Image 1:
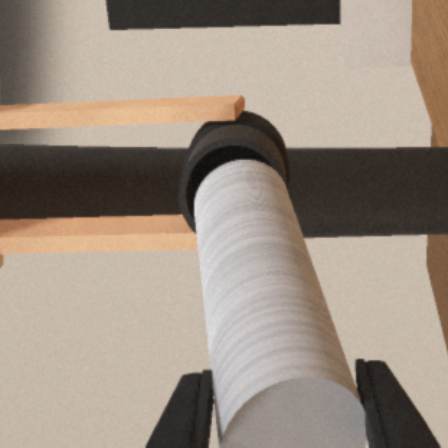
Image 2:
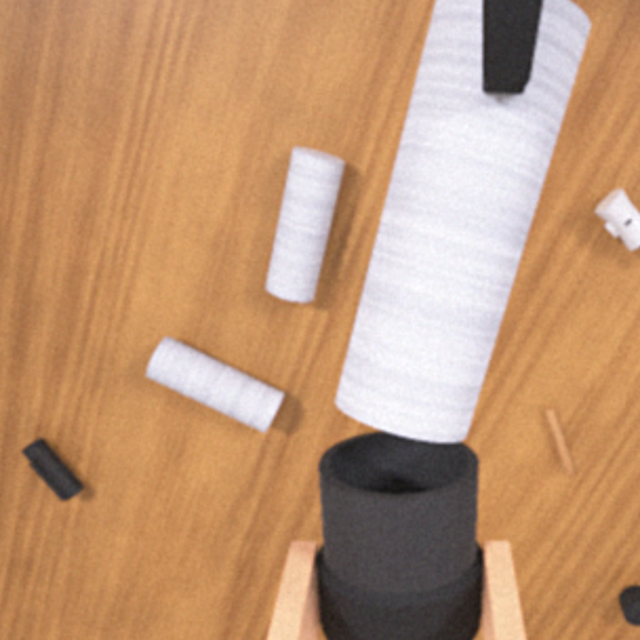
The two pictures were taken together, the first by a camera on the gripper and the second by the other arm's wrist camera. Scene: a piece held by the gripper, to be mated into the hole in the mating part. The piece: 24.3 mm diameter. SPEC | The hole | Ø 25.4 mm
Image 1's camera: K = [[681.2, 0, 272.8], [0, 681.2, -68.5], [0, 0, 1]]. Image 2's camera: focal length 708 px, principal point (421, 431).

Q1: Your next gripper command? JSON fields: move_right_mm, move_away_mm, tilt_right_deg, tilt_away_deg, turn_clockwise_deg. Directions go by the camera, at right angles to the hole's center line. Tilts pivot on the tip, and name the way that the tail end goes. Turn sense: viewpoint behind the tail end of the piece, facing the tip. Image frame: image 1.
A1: {"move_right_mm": -2.5, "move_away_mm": 0.0, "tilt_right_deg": -11, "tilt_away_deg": -14, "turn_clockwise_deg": 0}
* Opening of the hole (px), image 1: (233, 193)
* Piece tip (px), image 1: (241, 203)
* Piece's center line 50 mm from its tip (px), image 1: (275, 354)
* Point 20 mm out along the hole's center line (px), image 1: (229, 218)
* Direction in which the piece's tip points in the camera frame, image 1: [-0.17, -0.18, 0.97]
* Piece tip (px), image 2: (401, 417)
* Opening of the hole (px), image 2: (399, 461)
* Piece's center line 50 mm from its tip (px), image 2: (481, 129)
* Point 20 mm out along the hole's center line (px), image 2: (397, 355)
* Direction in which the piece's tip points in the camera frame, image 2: [-0.27, 0.93, 0.25]
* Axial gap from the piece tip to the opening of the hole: 8 mm
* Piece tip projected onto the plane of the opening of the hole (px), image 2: (401, 455)
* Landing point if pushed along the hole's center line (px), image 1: (242, 194)
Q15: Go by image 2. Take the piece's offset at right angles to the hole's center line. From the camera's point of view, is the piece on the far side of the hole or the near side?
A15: The far side
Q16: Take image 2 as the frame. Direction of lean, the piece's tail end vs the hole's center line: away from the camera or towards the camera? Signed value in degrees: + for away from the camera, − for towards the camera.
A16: +8
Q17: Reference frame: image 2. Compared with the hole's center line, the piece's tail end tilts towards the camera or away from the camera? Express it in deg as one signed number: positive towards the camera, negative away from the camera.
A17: -8
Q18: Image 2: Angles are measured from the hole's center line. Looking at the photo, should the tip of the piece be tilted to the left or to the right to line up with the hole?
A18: To the right.
